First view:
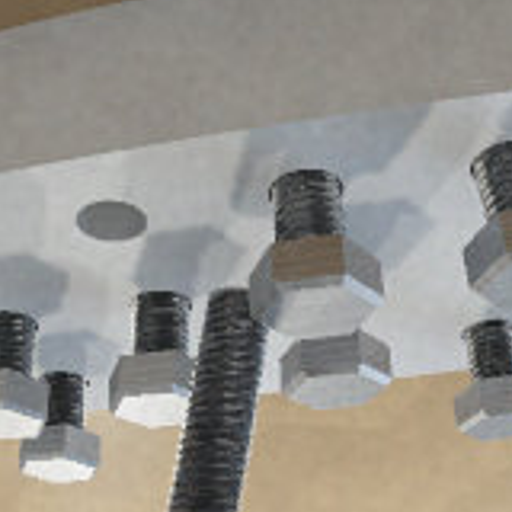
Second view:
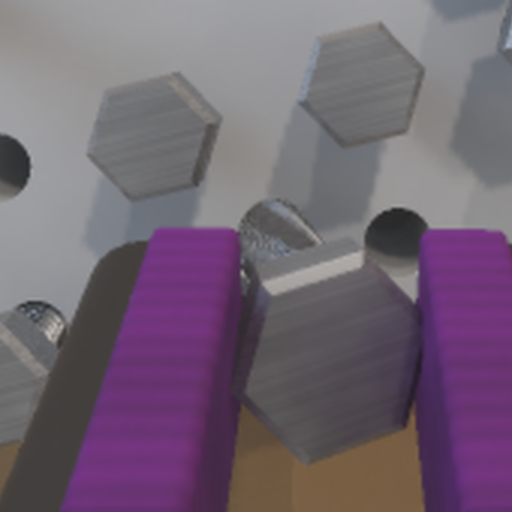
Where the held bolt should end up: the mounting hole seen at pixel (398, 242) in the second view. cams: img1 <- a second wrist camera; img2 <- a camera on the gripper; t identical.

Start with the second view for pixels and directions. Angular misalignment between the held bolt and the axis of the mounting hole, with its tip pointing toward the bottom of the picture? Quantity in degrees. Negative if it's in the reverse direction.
1

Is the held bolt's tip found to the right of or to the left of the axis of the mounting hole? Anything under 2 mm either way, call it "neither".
Left

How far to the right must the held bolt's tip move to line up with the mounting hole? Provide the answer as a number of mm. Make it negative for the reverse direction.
19.0

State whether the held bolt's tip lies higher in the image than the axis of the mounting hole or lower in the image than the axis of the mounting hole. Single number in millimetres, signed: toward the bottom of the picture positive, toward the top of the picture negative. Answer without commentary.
-4.5

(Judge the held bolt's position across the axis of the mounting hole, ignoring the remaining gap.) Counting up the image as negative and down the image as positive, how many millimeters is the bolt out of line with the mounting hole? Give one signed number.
-4.5 mm

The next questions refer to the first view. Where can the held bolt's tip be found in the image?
[240, 302]

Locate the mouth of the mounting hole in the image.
[111, 221]

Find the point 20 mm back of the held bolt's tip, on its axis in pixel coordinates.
[217, 430]

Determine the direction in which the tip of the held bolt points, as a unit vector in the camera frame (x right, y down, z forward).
[0.18, -0.86, 0.47]

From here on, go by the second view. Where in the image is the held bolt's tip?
[272, 232]

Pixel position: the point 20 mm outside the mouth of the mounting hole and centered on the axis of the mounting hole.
[410, 281]

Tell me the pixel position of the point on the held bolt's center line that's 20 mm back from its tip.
[290, 268]

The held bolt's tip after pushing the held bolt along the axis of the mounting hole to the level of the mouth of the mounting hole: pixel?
[277, 214]

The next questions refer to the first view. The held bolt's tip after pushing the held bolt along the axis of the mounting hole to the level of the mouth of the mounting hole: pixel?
[238, 237]

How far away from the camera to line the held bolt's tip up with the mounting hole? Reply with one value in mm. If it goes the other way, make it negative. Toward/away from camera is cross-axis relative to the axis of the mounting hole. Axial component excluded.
-4.0

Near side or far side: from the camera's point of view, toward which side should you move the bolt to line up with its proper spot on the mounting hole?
Near side
